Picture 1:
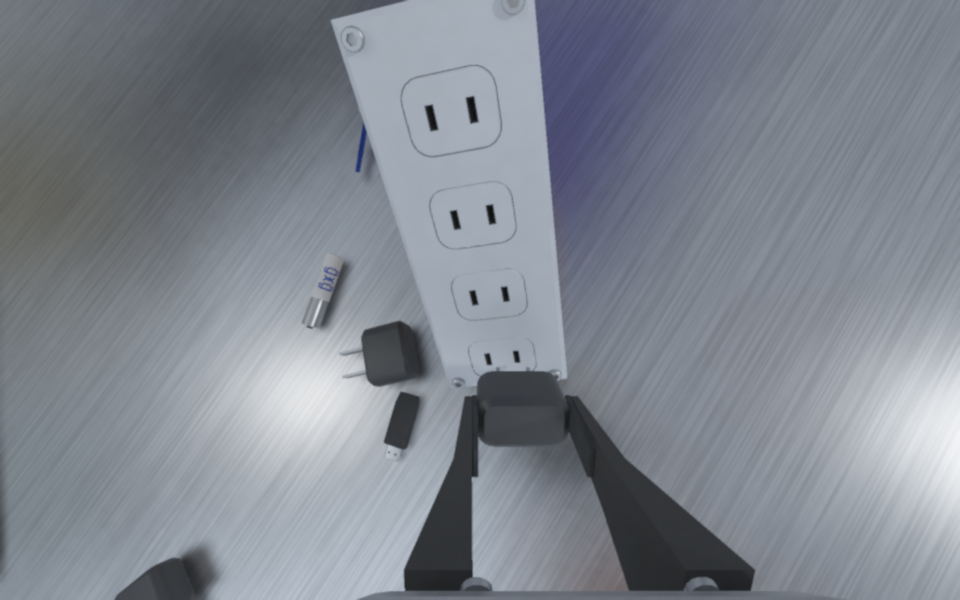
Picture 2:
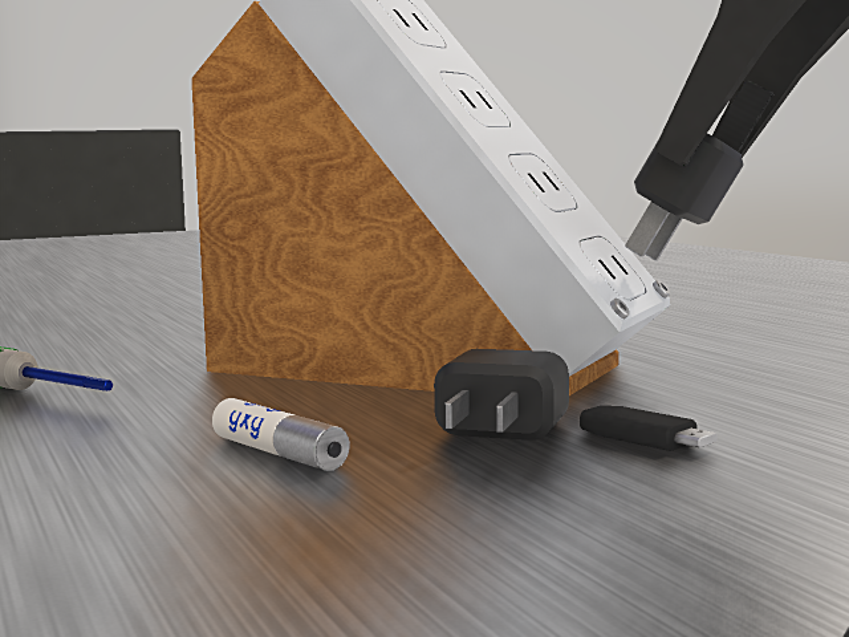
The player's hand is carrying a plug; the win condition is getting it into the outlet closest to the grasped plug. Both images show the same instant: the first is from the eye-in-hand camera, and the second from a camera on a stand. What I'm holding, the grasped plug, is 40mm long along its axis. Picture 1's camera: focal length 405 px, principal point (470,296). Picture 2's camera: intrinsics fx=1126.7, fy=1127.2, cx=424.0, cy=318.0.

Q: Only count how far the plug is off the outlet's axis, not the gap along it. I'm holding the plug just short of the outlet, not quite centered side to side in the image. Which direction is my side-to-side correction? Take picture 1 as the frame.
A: Leftward.
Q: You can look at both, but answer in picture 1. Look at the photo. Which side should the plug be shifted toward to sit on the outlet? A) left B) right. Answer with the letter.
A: A
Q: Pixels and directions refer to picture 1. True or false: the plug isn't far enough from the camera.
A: False
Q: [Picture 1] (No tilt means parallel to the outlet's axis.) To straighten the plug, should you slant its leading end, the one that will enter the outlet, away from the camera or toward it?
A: toward
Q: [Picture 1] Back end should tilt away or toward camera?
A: away
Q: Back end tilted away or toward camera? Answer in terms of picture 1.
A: toward
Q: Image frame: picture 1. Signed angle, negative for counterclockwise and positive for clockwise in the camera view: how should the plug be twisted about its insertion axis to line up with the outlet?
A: -10°
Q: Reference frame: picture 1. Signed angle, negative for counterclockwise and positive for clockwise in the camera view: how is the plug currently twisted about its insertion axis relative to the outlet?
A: 10°
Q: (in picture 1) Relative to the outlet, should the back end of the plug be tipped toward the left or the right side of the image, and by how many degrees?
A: Toward the left side, 5 degrees
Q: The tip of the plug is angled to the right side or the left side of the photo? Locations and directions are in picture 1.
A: It is angled to the left side.
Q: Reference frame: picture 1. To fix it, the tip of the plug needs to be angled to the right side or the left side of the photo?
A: It needs to be angled to the right side.
